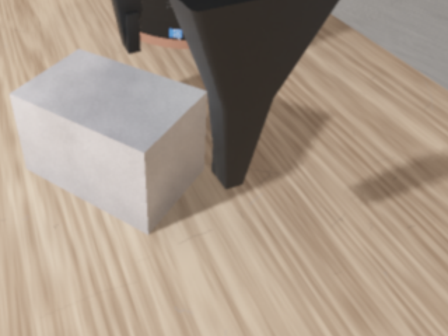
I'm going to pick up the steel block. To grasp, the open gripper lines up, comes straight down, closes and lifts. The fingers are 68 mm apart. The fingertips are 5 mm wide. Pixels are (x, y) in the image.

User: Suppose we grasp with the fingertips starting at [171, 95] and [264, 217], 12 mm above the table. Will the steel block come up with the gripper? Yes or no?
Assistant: No
